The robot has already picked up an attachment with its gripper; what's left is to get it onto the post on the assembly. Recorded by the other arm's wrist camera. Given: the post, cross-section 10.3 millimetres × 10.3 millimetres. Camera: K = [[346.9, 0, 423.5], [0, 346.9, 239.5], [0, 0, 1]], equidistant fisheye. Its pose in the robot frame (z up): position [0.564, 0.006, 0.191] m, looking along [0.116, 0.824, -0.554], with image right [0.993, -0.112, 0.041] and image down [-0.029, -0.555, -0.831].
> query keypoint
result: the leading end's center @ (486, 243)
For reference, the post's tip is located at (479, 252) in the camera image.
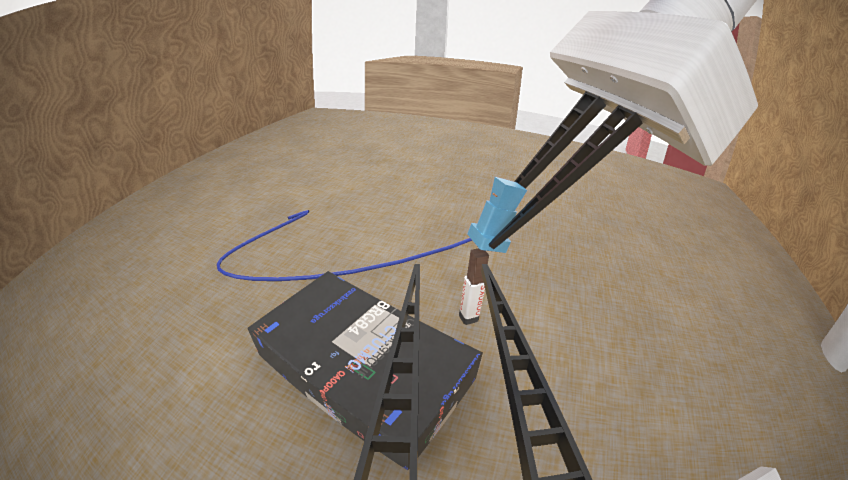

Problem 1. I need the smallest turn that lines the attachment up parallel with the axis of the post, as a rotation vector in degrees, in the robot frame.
[7, -16, 0]
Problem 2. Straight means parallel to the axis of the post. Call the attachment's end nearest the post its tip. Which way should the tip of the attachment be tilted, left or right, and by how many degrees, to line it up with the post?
Right, 13 degrees
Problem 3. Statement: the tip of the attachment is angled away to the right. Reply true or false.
false
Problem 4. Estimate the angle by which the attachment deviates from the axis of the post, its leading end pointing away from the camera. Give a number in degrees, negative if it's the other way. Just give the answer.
-12
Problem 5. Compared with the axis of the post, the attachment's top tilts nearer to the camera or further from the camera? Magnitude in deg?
12° further
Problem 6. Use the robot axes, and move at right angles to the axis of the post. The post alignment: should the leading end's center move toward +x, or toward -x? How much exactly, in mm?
3.2 mm -x
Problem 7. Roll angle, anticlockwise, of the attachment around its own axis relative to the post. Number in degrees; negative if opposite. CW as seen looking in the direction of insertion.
-3
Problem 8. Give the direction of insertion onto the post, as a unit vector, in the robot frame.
[0.00, 0.00, -1.00]
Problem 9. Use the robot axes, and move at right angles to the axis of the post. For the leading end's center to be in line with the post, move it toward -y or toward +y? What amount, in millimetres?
1.1 mm +y
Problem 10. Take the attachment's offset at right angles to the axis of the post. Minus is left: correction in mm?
-3.4 mm
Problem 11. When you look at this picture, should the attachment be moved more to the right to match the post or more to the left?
left
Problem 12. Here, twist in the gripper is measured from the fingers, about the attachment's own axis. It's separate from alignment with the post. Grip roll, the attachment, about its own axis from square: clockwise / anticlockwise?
anticlockwise
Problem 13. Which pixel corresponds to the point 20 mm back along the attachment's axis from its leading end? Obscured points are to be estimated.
(497, 217)
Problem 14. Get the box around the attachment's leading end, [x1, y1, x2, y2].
[466, 233, 506, 253]
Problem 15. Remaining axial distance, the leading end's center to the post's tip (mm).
8.4 mm
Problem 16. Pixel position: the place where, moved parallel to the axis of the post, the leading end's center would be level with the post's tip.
(484, 253)
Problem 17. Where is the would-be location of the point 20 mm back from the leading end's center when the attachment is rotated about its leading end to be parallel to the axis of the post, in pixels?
(490, 217)
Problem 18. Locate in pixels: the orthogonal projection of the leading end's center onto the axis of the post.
(481, 242)
